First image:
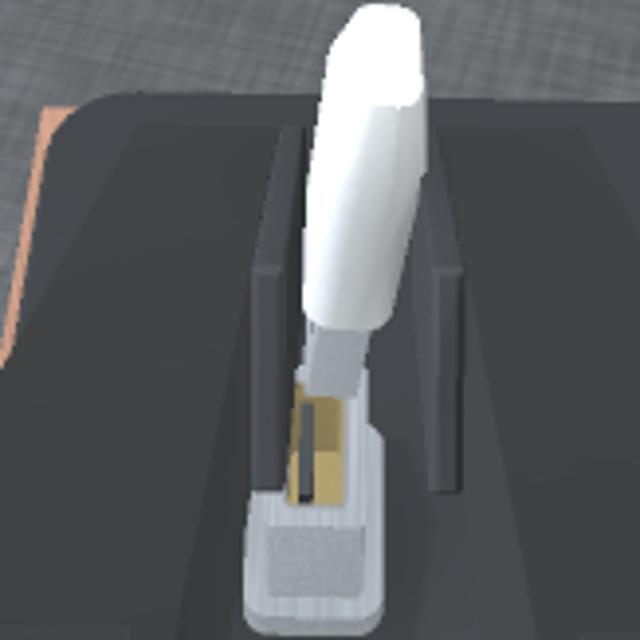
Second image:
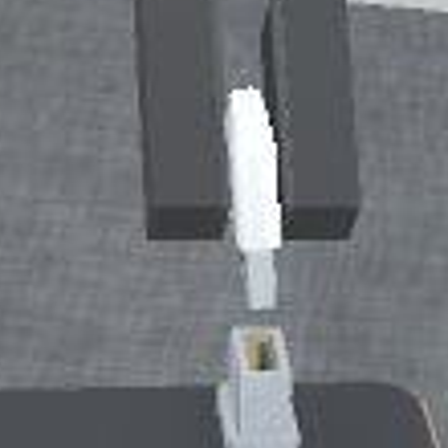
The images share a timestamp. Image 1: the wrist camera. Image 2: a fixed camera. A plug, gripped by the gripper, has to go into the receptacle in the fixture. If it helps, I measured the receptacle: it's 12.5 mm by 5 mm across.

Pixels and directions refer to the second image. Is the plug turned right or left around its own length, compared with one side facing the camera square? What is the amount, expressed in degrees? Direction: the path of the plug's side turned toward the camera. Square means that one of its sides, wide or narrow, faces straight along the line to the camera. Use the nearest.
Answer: Hard to tell from this view: probably between 14 deg left and 14 deg right. I'd look again from closer, or from another side.

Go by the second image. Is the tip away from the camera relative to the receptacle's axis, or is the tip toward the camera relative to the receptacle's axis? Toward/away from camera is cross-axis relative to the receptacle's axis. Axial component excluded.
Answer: Toward

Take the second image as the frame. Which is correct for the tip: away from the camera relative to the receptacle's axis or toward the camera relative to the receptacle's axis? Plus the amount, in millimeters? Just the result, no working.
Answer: Toward, 2.2 mm

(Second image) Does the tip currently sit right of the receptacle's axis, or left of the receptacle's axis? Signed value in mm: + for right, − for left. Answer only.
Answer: -0.8

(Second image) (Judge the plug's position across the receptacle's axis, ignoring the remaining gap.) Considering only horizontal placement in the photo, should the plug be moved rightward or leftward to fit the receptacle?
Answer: It should be moved rightward.

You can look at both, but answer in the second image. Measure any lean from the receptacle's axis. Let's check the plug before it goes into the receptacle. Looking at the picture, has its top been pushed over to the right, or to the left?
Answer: Left
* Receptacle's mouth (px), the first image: (316, 442)
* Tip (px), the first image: (331, 338)
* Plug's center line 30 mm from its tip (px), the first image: (374, 117)
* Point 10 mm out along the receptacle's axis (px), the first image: (317, 381)
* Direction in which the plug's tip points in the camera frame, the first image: [-0.12, 0.70, 0.70]
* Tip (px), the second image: (259, 292)
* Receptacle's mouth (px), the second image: (261, 351)
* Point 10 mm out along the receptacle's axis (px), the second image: (263, 303)
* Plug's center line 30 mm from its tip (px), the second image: (249, 139)
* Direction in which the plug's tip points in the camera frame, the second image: [0.02, 0.80, 0.60]
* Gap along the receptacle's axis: 13.6 mm
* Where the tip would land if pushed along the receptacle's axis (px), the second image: (256, 357)
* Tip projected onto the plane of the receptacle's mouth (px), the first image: (328, 423)
